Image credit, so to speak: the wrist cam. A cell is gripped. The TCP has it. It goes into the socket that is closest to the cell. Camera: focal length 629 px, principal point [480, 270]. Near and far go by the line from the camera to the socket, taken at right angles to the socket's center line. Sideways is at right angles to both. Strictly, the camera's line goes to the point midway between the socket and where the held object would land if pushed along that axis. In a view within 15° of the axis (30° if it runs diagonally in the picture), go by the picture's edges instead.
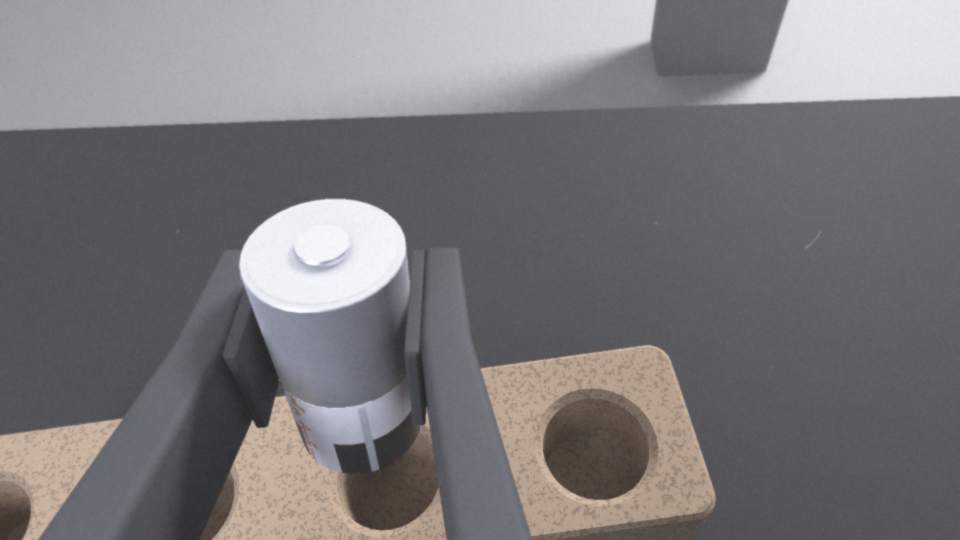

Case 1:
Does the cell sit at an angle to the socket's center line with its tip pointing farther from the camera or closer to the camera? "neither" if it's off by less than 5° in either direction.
neither
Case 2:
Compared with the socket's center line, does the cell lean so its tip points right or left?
left
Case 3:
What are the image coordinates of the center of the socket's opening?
[387, 472]
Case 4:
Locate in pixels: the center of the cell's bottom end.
[362, 418]
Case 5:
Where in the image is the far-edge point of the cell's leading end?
[337, 376]
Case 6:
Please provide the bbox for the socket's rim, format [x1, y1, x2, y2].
[335, 423, 439, 528]
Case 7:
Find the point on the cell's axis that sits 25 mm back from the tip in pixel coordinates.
[345, 346]
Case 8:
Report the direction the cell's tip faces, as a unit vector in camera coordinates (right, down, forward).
[-0.01, 0.71, 0.71]
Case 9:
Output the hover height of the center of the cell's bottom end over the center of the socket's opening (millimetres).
32
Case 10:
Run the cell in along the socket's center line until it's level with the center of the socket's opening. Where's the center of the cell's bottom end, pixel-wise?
[391, 470]
